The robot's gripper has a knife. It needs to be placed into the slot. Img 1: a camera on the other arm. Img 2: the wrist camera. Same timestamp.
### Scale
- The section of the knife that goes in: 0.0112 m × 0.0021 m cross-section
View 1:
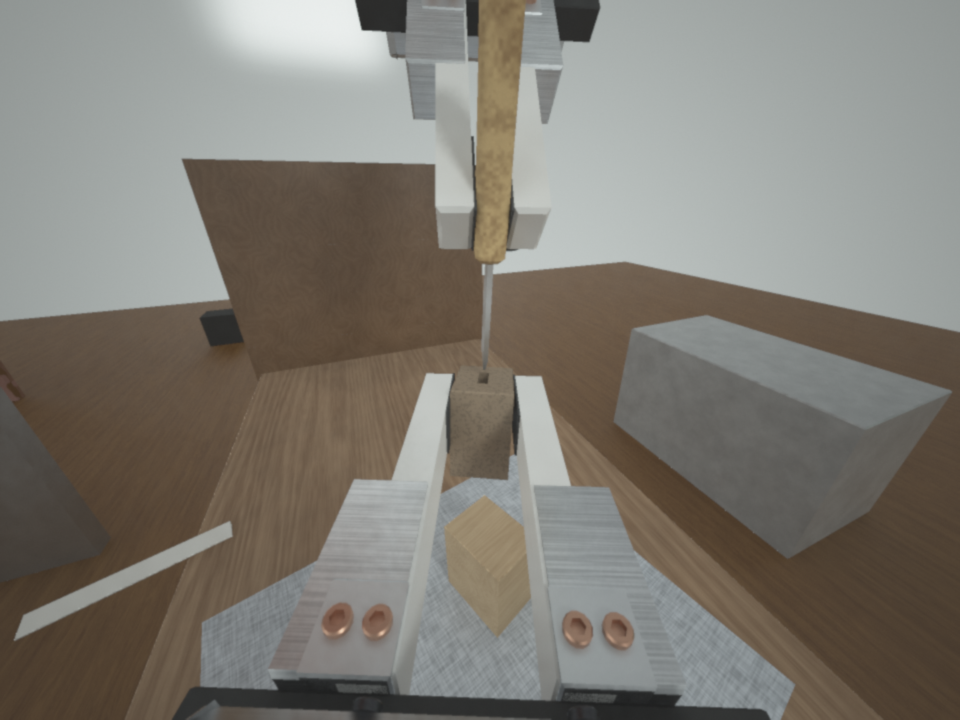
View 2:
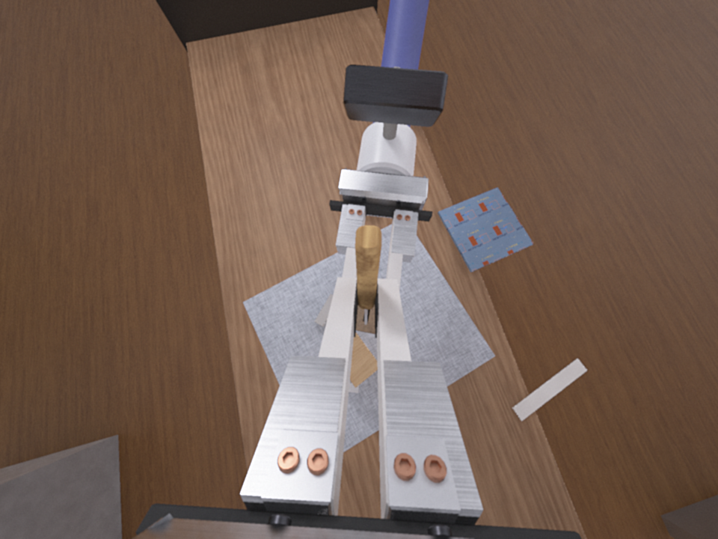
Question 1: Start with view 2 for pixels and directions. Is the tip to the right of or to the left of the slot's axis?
Left

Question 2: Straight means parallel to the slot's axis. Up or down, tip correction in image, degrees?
Up 20°

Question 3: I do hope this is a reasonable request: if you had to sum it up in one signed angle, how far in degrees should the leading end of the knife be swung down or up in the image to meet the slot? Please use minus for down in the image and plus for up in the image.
+20°

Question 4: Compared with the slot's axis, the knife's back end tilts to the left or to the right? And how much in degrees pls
Right, 2 deg

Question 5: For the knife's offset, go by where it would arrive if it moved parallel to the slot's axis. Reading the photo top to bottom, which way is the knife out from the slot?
Toward the bottom

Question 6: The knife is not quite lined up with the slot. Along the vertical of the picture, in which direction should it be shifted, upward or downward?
Upward
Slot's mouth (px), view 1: (483, 377)
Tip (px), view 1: (483, 367)
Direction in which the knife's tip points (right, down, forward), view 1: [-0.03, 0.79, 0.62]
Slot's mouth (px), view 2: (366, 314)
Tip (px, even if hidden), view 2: (365, 320)
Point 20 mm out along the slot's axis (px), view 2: (366, 315)
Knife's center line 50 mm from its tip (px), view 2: (366, 301)
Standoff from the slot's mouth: 3 mm
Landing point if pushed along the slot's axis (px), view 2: (365, 320)
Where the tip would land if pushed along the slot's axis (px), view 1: (483, 373)
